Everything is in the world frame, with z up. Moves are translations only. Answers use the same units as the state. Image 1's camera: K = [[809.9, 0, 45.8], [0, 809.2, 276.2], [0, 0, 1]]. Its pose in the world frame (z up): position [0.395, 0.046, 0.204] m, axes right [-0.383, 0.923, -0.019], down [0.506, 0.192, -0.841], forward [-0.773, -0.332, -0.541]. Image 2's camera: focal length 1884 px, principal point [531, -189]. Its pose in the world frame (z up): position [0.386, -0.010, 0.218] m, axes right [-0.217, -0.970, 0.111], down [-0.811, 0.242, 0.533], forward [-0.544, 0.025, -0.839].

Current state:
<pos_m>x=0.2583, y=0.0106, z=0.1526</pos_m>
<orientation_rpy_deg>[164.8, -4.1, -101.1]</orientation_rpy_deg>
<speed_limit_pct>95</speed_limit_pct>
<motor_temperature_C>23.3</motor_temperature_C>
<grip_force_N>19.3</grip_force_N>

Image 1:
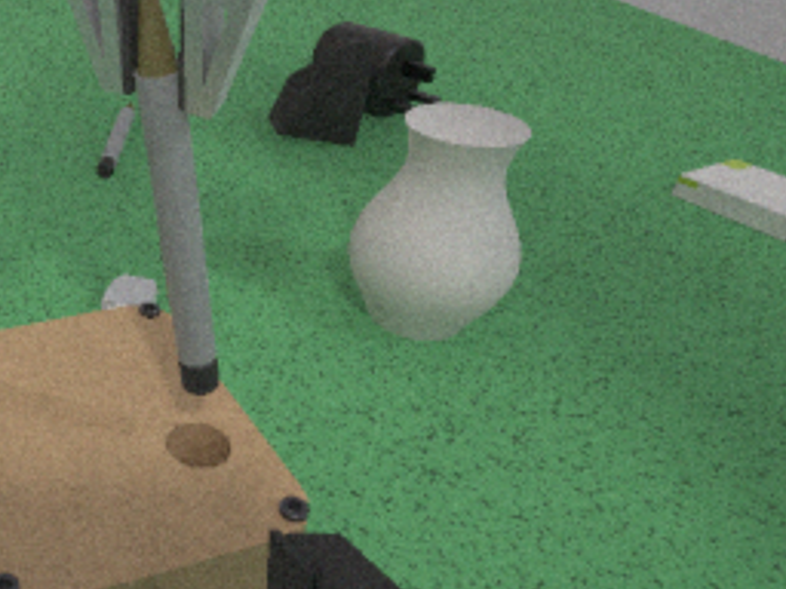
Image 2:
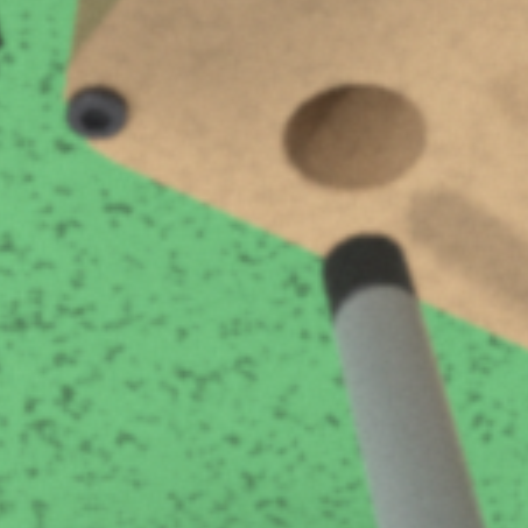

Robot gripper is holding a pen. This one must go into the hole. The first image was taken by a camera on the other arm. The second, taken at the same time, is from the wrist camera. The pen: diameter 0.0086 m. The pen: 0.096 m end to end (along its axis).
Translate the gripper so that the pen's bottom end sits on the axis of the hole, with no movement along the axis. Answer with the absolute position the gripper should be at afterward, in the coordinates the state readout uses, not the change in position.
x=0.2563, y=0.0111, z=0.1526
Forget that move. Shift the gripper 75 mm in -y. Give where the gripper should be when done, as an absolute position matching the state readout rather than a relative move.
x=0.2583, y=-0.0644, z=0.1526
